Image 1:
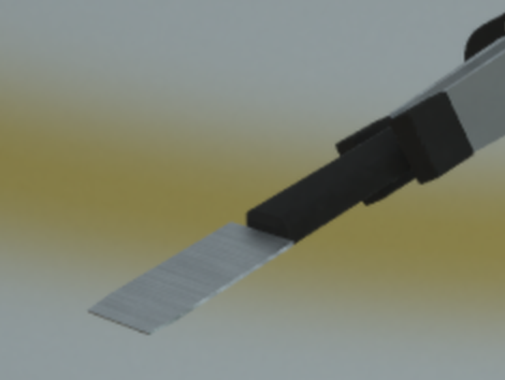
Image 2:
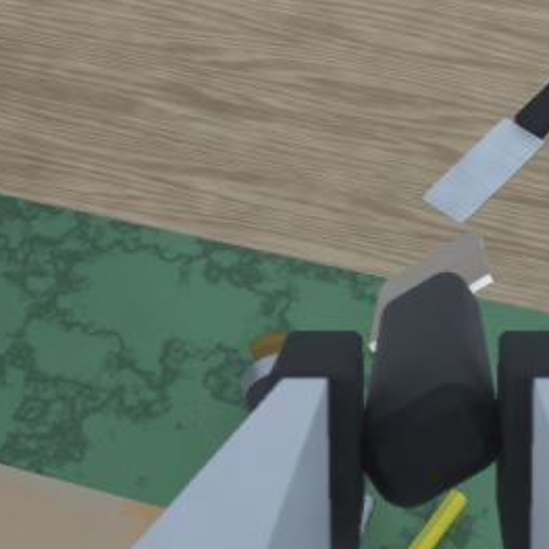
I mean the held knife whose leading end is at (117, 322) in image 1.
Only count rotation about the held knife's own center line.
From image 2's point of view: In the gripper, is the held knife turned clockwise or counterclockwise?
counterclockwise
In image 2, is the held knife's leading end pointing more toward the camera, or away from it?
away
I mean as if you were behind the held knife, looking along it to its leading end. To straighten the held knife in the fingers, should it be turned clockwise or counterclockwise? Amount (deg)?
31.0 degrees clockwise
